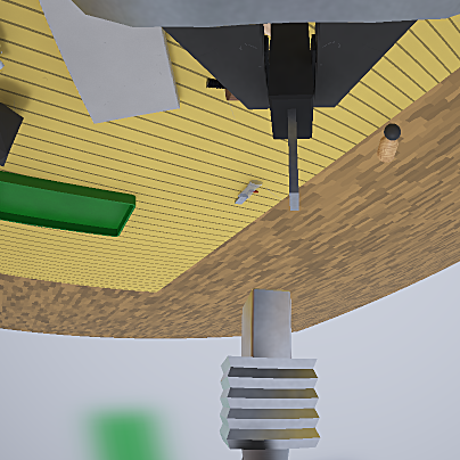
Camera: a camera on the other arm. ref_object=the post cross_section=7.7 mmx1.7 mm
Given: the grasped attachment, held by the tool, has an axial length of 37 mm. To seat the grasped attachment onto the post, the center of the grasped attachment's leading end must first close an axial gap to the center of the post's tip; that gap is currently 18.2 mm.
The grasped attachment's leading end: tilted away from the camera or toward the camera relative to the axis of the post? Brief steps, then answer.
Leading end at x=264, y=299
20 mm back along its center line: x=264, y=422
If it were straight, that would be at x=266, y=421
The difference has a component of 2.1 px toward the camera
At about 1.0 px/mm, that's 2.1 / 1.0 = 2.1 mm
Its rear end leans asin(2.1 / 20) = 6° that way, so its leading end points away from the camera
Answer: Away

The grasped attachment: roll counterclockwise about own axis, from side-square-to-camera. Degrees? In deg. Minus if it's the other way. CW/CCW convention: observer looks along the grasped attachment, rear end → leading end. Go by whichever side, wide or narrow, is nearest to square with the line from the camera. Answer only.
-10

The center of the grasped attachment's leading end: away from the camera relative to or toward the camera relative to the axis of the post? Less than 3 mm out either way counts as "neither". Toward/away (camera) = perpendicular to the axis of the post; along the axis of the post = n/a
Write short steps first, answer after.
Leading end at x=264, y=299, post at x=294, y=202
Gap along the axis ≈ 18.2 mm
Pushed straight on, it lands at x=264, y=198
Its miss has a component of 4.2 px toward the camera
Scale that way ≈ 2.36 px/mm
Offset = 4.2 / 2.36 = 1.8 mm
Answer: neither

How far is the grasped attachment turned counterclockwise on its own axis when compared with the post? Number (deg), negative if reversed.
-16

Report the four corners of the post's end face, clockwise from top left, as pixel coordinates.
x=289, y=193, x=298, y=192, x=298, y=210, x=290, y=210

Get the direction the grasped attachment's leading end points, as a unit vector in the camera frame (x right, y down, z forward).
[-0.02, -0.82, 0.57]

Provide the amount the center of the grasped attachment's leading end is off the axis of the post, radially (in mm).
5.6 mm
